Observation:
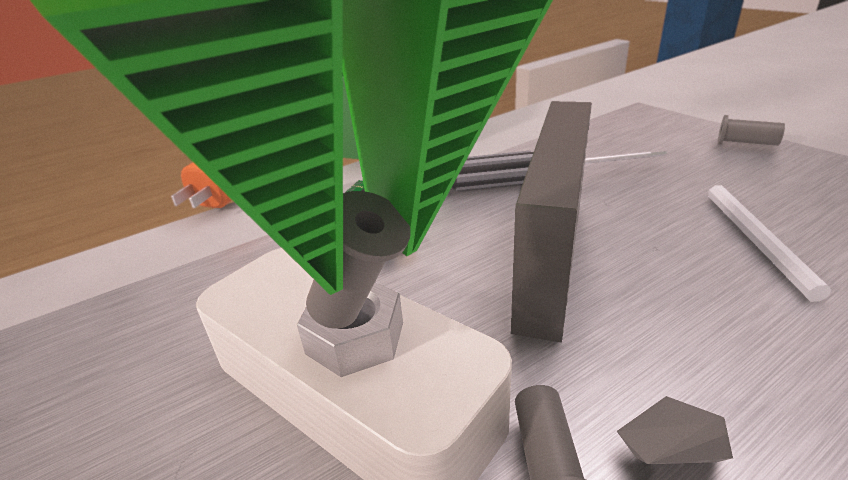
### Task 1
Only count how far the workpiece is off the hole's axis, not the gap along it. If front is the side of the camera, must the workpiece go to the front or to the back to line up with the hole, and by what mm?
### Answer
To the back, 13.0 mm.
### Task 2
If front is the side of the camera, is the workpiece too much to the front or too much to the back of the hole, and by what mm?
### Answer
Too much to the front, 13.0 mm.
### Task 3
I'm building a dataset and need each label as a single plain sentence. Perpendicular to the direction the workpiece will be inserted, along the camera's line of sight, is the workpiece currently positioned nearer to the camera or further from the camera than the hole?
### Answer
It is positioned nearer to the camera.
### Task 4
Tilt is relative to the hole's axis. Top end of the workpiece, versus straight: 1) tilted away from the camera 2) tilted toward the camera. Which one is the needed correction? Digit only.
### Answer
1
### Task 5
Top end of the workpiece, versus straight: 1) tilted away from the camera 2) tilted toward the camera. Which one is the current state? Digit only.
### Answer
2
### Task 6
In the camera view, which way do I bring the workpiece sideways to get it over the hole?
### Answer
To the right
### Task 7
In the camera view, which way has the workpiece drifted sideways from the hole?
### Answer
To the left
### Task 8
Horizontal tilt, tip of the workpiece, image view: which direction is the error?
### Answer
Left
